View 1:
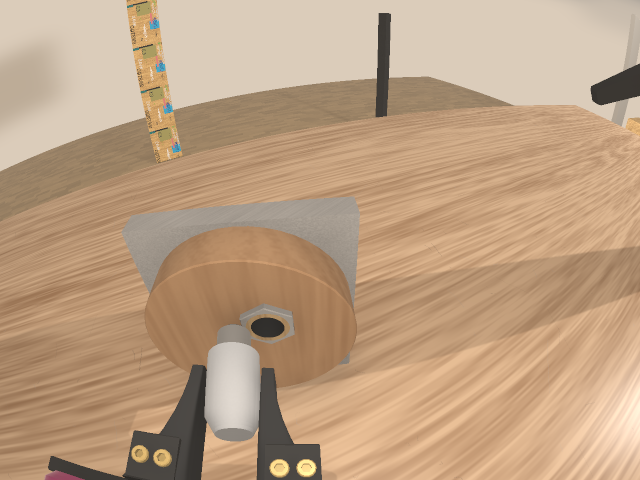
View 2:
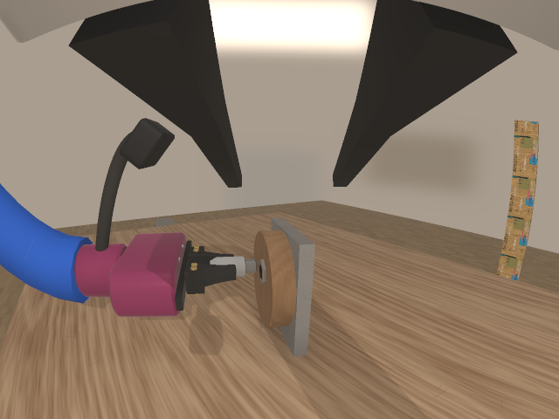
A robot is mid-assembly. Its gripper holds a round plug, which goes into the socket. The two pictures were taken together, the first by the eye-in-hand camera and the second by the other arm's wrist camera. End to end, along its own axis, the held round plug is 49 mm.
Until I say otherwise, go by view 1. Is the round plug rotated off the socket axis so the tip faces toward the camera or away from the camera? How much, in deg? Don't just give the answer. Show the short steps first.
Tip at (234, 331)
30 mm back along its center line: (233, 391)
If it were straight, that would be at (228, 392)
The difference has a component of 1.5 px toward the camera
At about 1.11 px/mm, that's 1.5 / 1.11 = 1.4 mm
Its back end leans asin(1.4 / 30) = 3° that way, so its tip points away from the camera
Final answer: 3° away
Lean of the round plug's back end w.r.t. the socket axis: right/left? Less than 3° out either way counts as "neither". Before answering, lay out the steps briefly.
Tip at (234, 331)
30 mm back along its center line: (233, 391)
If it were straight, that would be at (228, 392)
The difference has a component of 4.9 px right
At about 2.59 px/mm, that's 4.9 / 2.59 = 1.9 mm
Its back end leans asin(1.9 / 30) = 4° that way, so its tip points left
Final answer: Right
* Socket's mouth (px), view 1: (267, 327)
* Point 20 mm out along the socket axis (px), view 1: (267, 366)
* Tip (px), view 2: (256, 265)
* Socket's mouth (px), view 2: (260, 271)
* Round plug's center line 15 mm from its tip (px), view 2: (242, 266)
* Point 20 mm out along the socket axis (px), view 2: (241, 272)
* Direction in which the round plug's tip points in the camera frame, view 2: [0.95, -0.02, 0.31]
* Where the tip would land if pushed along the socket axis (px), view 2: (258, 265)
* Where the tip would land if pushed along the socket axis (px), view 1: (234, 328)
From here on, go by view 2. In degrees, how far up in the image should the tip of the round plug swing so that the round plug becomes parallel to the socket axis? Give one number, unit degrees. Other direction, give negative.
0
